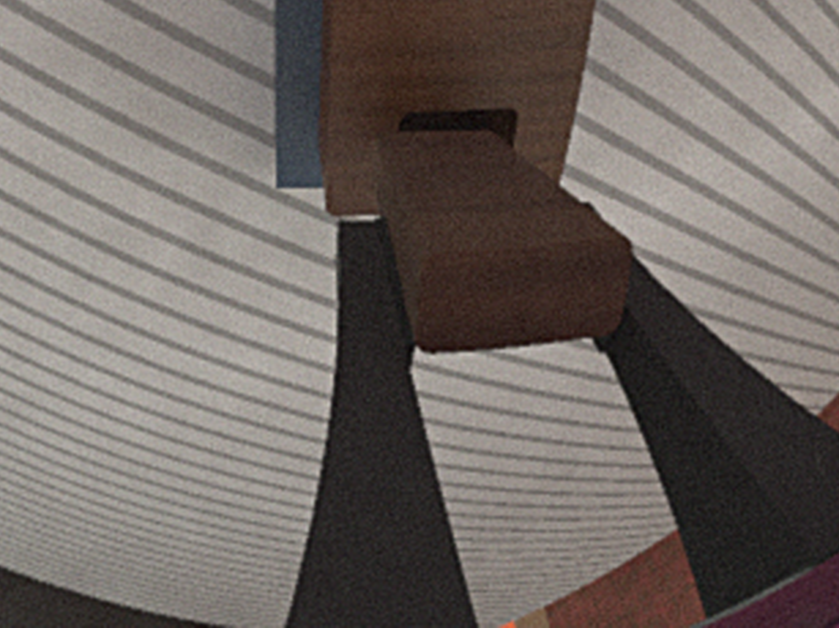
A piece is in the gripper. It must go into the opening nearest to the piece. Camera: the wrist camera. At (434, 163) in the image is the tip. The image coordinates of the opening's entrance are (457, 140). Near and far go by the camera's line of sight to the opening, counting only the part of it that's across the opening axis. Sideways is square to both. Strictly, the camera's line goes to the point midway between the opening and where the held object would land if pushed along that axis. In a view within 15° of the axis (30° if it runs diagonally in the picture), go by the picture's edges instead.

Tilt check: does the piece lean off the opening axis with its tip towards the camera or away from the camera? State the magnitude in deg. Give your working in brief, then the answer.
If it were straight, the piece would be seen about 36° from end-on
It's seen about 19° from end-on
Its rear end leans 36 - 19 = 17° towards the camera, so its tip points away from the camera
Final answer: away, 17°
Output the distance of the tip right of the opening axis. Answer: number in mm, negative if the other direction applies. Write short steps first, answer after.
Tip at (434, 163), opening at (457, 140)
Gap along the axis ≈ 7.3 mm
Pushed straight in, it lands at (426, 142)
Its miss has a component of 29.8 px left
Scale that way ≈ 5.27 px/mm
Offset = 29.8 / 5.27 = 5.7 mm
Final answer: -5.7
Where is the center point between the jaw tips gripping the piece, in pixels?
(465, 229)
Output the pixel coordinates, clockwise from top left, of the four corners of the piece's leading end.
(373, 132), (496, 129), (492, 191), (371, 195)
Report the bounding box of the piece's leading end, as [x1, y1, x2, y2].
[371, 129, 496, 195]
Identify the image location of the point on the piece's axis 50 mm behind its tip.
(518, 283)
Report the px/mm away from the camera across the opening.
4.2
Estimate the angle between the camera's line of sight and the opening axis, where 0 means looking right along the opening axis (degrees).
35°
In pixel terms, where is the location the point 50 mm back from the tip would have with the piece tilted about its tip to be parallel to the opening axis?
(521, 382)
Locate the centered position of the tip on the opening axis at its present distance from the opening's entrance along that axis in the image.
(467, 160)
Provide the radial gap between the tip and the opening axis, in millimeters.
6.2 mm
